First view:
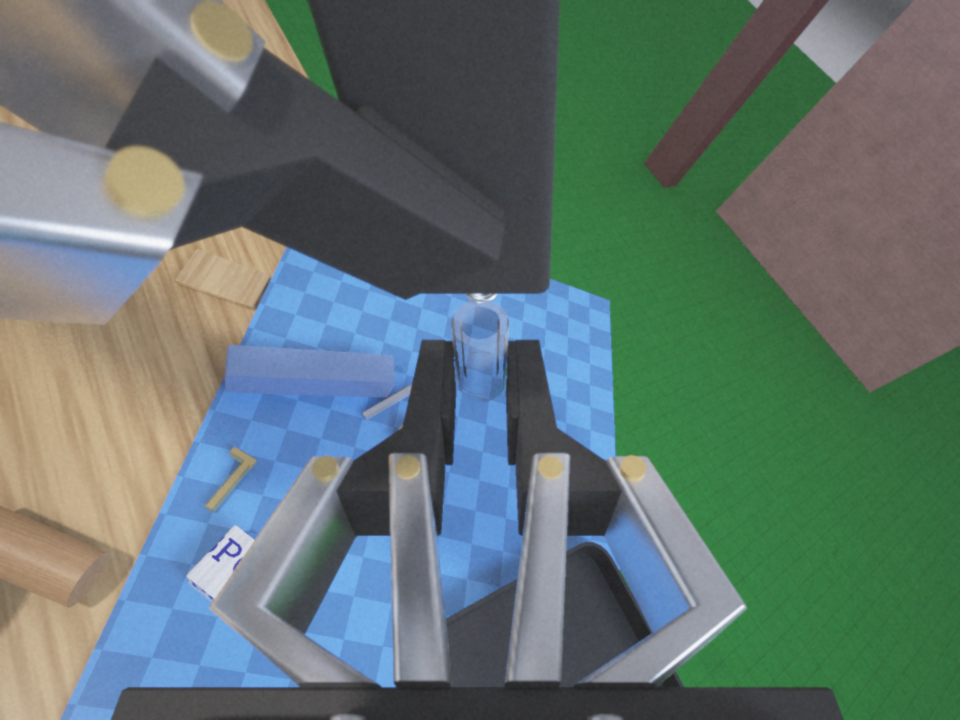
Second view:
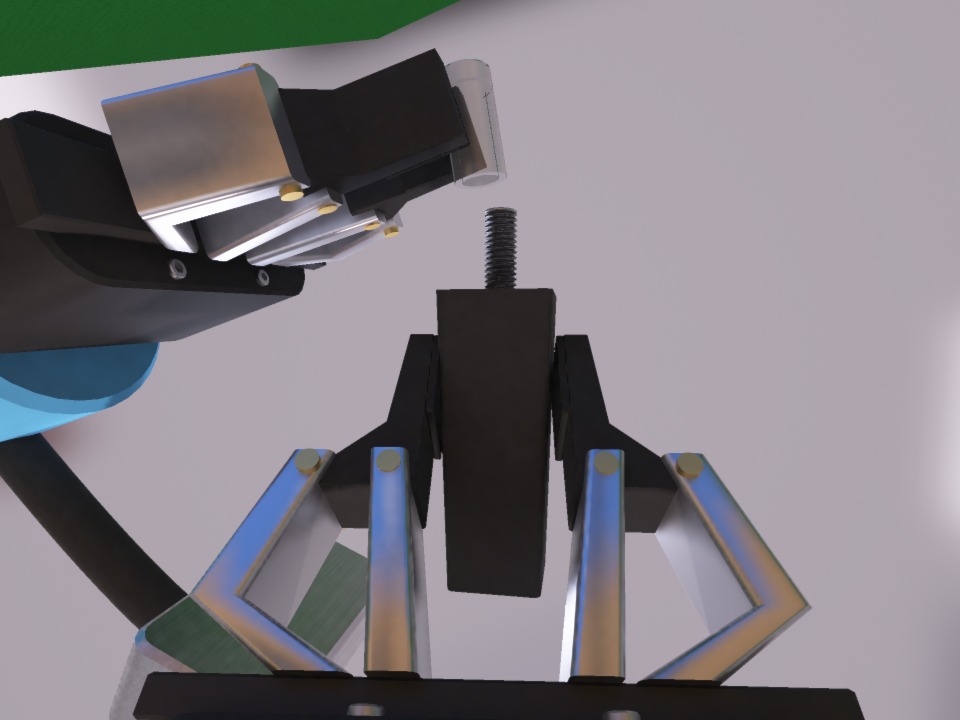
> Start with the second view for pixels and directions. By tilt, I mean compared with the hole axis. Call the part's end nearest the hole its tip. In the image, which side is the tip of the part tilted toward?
Right

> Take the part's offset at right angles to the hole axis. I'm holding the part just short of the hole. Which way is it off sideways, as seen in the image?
Right.
